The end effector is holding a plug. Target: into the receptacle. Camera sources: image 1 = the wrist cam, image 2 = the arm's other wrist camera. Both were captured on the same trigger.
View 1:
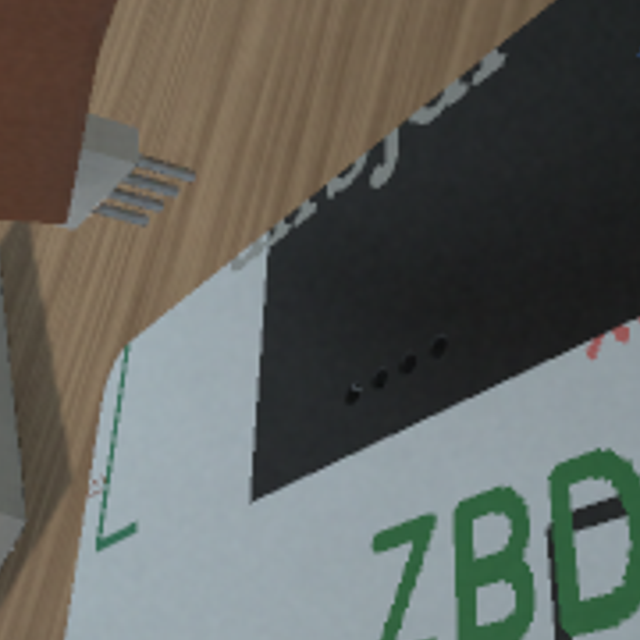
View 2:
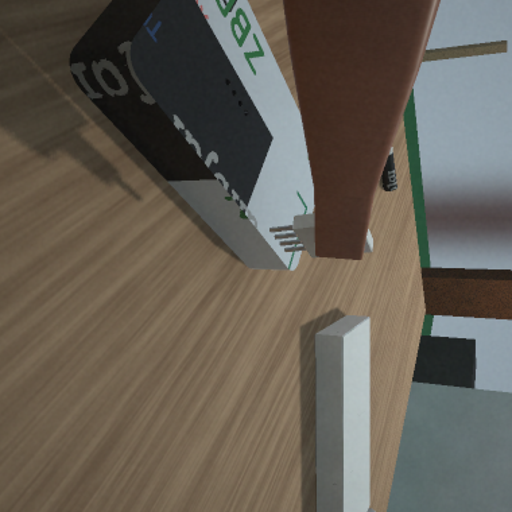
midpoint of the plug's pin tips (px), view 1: (168, 199)
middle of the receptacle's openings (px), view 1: (392, 371)
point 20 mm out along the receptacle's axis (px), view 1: (169, 284)
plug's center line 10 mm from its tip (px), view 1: (86, 175)
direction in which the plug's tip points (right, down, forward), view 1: [0.91, 0.26, 0.32]
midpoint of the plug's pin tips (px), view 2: (278, 240)
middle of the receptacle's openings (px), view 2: (237, 98)
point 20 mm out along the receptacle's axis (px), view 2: (304, 91)
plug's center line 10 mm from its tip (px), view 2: (311, 236)
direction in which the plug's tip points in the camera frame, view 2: [-0.97, 0.10, 0.24]
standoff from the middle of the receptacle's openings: 9 mm
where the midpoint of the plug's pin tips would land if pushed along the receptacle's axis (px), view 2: (251, 240)
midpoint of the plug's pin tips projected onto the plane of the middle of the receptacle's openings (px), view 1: (236, 226)
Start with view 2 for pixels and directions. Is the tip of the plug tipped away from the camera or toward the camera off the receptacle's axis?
toward
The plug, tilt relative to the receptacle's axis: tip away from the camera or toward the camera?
toward
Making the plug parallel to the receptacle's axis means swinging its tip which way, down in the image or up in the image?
up
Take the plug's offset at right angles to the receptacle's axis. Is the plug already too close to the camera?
No
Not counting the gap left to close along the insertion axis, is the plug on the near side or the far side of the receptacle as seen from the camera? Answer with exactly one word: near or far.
far
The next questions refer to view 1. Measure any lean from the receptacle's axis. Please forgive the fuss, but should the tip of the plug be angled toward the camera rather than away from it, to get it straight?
Yes
